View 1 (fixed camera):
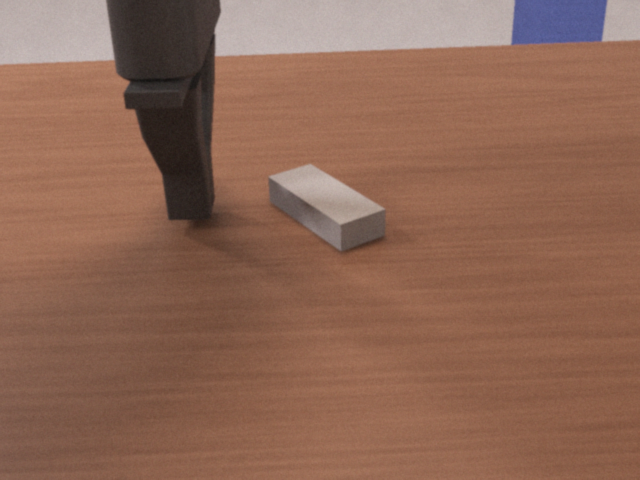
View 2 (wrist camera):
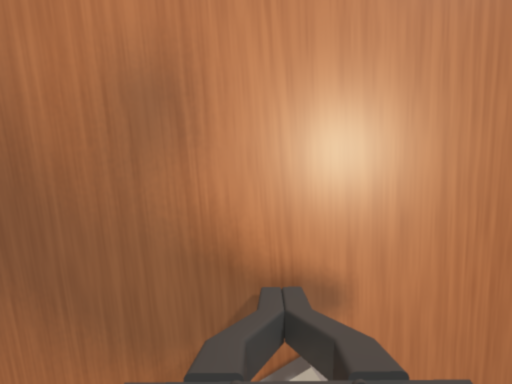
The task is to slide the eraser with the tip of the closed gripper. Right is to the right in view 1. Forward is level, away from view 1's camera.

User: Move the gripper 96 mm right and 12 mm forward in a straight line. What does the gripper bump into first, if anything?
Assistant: The eraser
